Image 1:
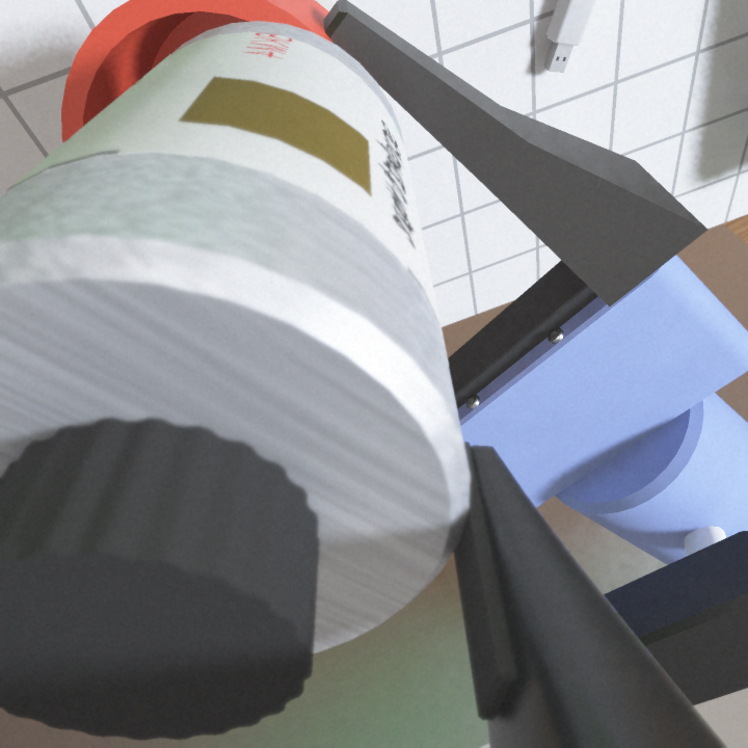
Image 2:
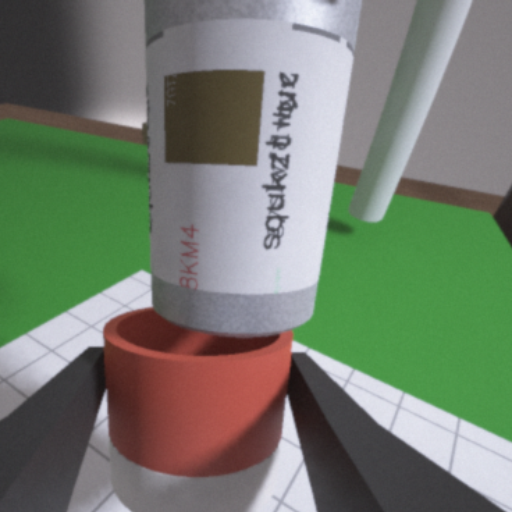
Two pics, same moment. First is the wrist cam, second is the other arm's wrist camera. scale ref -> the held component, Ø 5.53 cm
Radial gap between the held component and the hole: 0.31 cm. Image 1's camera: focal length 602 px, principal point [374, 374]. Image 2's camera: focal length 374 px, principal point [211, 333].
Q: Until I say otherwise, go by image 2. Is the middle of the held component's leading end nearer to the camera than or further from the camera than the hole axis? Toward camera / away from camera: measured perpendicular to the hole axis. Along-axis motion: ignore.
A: Nearer
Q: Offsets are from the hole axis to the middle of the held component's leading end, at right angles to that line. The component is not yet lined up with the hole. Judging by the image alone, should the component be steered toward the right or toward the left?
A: Toward the left
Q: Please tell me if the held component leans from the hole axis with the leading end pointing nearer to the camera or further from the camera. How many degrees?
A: 5.2 degrees further
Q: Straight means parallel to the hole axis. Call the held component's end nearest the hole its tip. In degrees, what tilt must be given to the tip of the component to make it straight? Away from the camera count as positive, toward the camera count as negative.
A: -5.2°
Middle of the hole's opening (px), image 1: [221, 170]
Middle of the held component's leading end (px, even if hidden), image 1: [273, 171]
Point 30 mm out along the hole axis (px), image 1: [180, 217]
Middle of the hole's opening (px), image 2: [199, 326]
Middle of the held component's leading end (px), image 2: [231, 307]
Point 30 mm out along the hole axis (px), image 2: [201, 245]
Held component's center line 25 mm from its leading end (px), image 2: [236, 234]
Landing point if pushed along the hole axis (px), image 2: [229, 334]
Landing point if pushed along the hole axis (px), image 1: [281, 158]
